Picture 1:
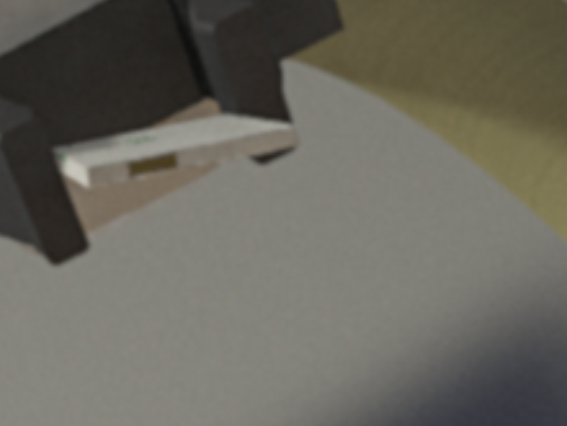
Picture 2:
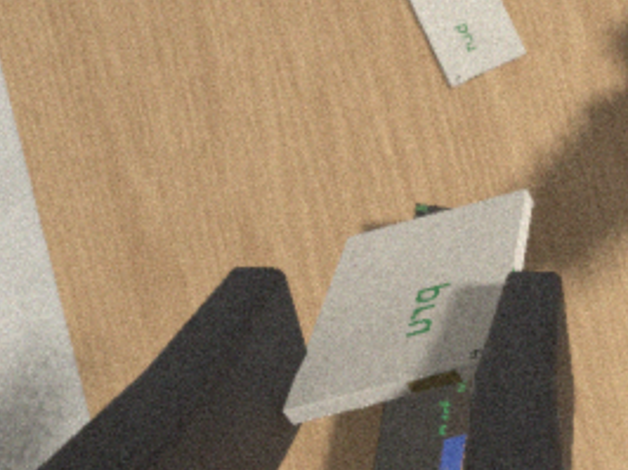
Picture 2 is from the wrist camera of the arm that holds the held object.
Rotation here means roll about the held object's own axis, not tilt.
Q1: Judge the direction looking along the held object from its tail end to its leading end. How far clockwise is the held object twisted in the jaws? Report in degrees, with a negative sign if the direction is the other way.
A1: -15
